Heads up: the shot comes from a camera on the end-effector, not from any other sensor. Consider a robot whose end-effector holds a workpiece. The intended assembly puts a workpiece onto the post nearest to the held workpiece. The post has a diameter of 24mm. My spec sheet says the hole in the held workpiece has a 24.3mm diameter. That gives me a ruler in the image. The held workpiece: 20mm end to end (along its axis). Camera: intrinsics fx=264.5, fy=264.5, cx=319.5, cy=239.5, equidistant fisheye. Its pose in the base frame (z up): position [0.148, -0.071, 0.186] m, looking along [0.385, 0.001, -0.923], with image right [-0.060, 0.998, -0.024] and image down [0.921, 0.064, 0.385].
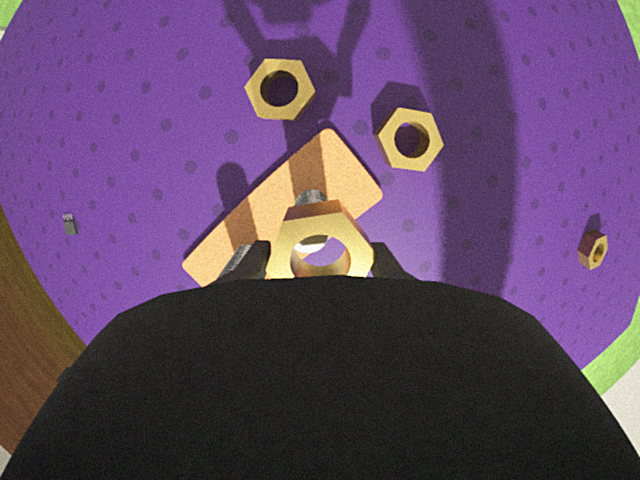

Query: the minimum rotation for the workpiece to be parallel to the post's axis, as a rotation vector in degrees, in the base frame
[2, 0, 0]

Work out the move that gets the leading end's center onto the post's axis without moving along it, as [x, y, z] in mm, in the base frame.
[0.6, -7.1, 0.0]

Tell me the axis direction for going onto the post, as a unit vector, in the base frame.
[0.00, 0.00, -1.00]

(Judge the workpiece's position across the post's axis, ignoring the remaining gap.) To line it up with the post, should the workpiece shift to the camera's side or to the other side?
the other side

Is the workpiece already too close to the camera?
Yes

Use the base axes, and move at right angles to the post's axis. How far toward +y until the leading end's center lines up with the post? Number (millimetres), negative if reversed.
-7.1
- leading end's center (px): [320, 242]
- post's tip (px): [306, 233]
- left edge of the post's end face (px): [285, 230]
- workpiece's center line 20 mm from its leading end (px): [320, 262]
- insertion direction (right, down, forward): [0.02, -0.38, 0.92]
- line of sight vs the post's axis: 22°
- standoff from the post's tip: 12.4 mm
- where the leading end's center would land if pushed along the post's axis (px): [320, 233]
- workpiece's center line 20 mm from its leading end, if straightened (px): [318, 262]
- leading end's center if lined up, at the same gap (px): [304, 242]
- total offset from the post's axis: 7.2 mm
